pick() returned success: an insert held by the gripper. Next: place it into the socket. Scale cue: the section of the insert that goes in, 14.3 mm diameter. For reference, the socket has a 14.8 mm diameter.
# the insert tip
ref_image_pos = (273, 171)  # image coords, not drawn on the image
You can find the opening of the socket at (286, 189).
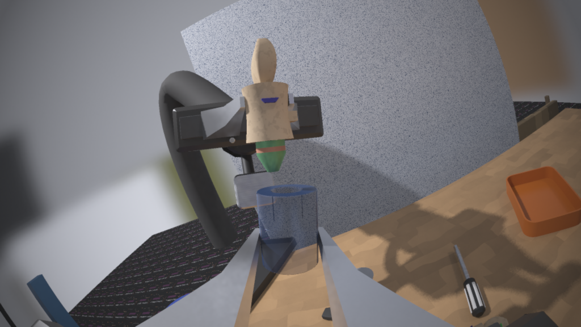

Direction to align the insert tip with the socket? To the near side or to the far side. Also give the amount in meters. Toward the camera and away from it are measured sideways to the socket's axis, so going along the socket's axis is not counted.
Can't tell exactly from this view: somewhere between 0.003 m to the near side and 0.008 m to the far side. A closer look or another angle would help.
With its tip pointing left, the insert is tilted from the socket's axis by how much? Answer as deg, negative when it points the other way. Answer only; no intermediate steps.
-3
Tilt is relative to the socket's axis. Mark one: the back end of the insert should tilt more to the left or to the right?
right
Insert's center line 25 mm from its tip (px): (268, 120)
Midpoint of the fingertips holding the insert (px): (267, 99)
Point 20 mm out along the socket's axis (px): (284, 148)
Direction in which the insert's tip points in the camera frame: [0.10, 0.99, 0.10]
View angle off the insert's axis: 83 deg
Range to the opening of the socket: 11.5 cm
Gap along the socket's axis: 0.009 m
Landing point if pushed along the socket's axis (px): (274, 189)
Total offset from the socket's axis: 0.006 m
